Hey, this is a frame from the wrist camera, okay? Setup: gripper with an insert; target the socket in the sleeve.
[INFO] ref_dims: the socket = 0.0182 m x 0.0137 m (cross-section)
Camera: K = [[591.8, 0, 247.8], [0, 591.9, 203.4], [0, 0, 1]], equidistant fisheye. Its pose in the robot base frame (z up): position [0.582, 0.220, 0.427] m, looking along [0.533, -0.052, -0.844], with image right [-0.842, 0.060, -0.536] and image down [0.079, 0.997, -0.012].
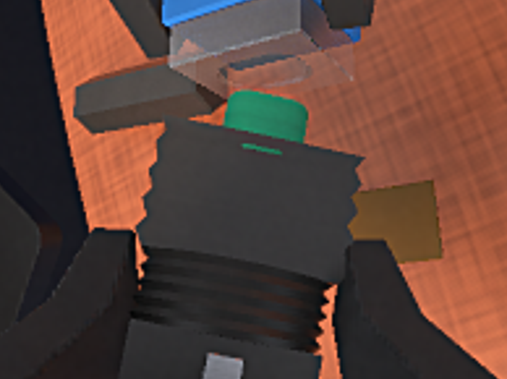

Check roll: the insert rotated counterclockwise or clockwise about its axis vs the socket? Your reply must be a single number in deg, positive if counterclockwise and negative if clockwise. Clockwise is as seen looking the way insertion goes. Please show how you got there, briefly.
Across its tip, its midline runs from [230, 98] to [305, 114]
Matched to the socket, that would run from [236, 109] to [302, 103]
So it's rolled about 38° clockwise
=> -38

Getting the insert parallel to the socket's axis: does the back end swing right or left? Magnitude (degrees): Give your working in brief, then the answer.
Tip at [268, 106]
50 mm back along its center line: [219, 364]
If it were straight, that would be at [267, 368]
The difference has a component of 47.6 px left
At about 5.6 px/mm, that's 47.6 / 5.6 = 8.5 mm
Its back end leans asin(8.5 / 50) = 10° that way, so its tip points right
=> right, 10°

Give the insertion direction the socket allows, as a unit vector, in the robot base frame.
[0.03, -0.98, -0.17]

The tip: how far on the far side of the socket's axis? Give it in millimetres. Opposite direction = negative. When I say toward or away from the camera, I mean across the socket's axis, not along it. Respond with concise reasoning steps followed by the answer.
Tip at [268, 106], socket at [264, 73]
Gap along the axis ≈ 8.8 mm
Pushed straight in, it lands at [268, 66]
Its miss has a component of 7.3 px towards the camera
Scale that way ≈ 2.08 px/mm
Offset = 7.3 / 2.08 = 3.5 mm
=> -3.5

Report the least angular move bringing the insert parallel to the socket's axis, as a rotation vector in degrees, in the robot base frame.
[-8, -1, 6]

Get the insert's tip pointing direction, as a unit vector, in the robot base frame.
[-0.08, -0.95, -0.31]

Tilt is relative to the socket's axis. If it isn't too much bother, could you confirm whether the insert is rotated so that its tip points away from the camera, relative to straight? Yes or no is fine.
Yes

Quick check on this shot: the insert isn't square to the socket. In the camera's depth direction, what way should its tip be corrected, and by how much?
Toward the camera, 4°

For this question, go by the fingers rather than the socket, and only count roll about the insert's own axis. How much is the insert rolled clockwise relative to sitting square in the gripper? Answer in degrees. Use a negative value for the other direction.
5

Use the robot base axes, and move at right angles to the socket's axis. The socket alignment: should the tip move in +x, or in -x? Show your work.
Move right ≈ -0.8 mm, along [-0.86, 0.06, -0.51]
Move away from the camera ≈ 3.5 mm, along [0.51, 0.16, -0.84]
x: -0.8 × -0.86 + 3.5 × 0.51 = 2.5 mm
=> +x

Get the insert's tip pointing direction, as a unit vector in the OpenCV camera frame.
[0.18, -0.95, 0.27]

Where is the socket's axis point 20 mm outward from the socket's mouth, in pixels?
[264, 166]

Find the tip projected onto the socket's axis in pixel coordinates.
[264, 112]
